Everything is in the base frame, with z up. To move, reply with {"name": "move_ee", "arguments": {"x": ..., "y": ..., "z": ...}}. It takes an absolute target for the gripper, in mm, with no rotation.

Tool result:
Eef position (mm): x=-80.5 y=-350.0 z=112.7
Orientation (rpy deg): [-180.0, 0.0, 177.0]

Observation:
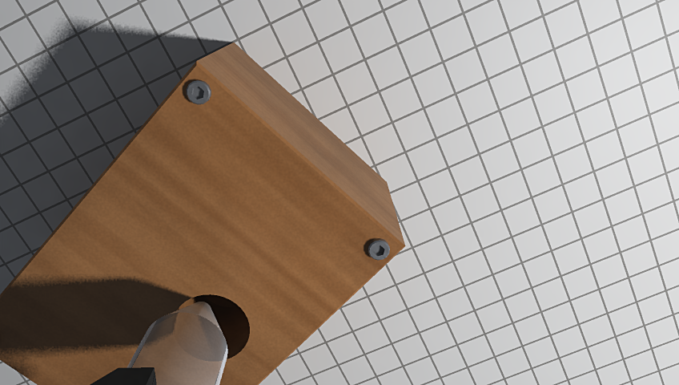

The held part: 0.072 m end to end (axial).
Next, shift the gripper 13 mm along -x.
{"name": "move_ee", "arguments": {"x": -93.5, "y": -350.0, "z": 112.7}}
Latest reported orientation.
[-180.0, 0.0, 177.0]
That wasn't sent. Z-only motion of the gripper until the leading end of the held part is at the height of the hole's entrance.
{"name": "move_ee", "arguments": {"x": -80.5, "y": -350.0, "z": 112.6}}
